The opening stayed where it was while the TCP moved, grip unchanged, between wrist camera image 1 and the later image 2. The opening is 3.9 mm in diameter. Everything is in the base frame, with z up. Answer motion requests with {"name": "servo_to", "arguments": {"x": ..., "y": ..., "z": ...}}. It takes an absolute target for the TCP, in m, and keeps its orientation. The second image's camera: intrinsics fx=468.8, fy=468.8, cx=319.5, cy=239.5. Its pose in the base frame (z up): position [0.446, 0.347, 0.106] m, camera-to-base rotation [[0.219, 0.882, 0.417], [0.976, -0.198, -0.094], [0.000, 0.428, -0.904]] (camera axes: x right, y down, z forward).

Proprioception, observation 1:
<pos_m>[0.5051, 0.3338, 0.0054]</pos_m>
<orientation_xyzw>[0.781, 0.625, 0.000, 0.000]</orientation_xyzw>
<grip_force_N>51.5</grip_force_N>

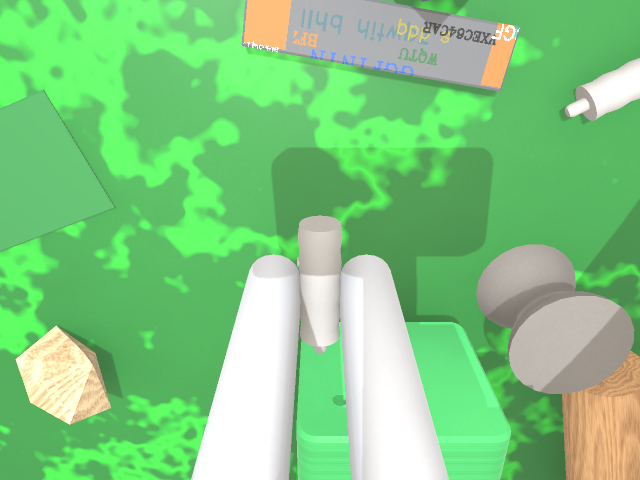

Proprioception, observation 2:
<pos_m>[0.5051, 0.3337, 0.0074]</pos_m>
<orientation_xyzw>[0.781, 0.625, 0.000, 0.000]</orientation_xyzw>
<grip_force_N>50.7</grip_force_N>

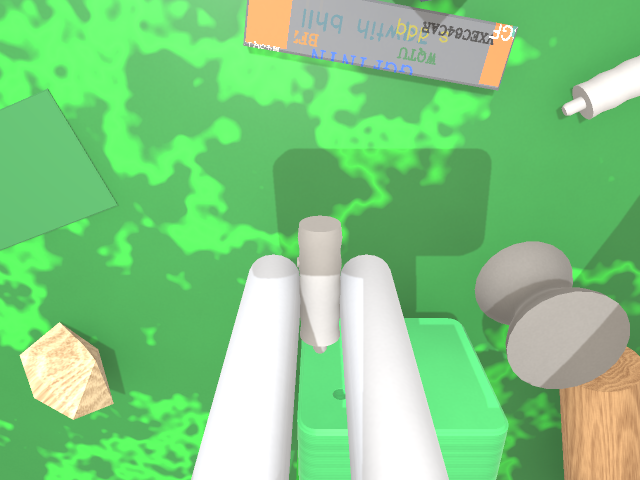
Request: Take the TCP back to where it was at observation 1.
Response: {"name": "servo_to", "arguments": {"x": 0.5051, "y": 0.3338, "z": 0.0054}}

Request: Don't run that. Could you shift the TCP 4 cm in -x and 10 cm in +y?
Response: {"name": "servo_to", "arguments": {"x": 0.4651, "y": 0.4337, "z": 0.0074}}
